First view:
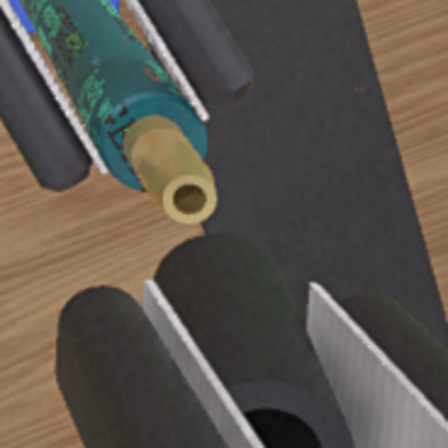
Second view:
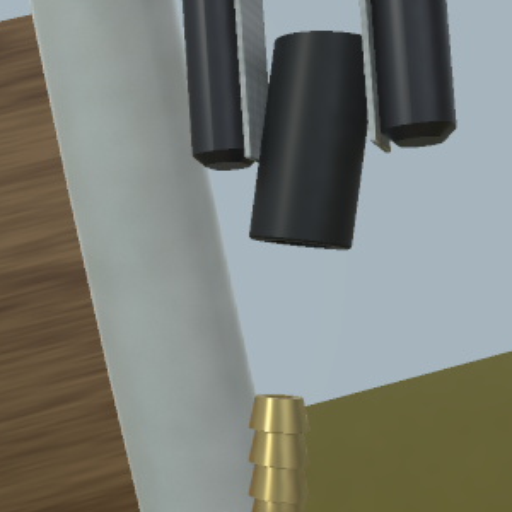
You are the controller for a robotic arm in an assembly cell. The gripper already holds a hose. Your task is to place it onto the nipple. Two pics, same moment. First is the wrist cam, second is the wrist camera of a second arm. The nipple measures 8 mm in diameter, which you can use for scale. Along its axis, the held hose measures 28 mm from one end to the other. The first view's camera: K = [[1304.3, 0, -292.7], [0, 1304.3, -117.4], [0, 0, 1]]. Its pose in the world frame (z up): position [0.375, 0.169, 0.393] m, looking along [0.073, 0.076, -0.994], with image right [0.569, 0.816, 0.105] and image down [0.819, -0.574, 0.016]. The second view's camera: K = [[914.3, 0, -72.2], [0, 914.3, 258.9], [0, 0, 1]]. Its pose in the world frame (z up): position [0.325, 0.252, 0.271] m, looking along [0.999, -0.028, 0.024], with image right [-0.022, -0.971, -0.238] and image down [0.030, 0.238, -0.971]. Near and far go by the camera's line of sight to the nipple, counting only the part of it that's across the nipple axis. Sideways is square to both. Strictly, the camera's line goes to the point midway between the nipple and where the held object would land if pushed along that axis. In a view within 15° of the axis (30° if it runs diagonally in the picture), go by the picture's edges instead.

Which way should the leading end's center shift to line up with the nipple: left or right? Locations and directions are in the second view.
Left

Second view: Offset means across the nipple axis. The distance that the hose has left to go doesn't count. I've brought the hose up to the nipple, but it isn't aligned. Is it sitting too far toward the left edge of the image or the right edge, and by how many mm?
The right edge, 3 mm
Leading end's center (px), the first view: (218, 292)
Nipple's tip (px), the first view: (189, 199)
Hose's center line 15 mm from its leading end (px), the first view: (243, 369)
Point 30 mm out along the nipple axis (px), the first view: (268, 321)
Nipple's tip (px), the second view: (279, 396)
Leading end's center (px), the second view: (299, 244)
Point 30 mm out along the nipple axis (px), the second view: (279, 181)
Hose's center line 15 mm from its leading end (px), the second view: (313, 137)
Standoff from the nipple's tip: 21 mm
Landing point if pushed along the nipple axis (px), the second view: (298, 396)
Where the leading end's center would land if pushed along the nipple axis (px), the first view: (169, 209)

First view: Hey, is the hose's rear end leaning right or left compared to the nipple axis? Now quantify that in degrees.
7 degrees left

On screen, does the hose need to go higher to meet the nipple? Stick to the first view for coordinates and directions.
Yes

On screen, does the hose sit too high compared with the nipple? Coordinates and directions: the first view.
No
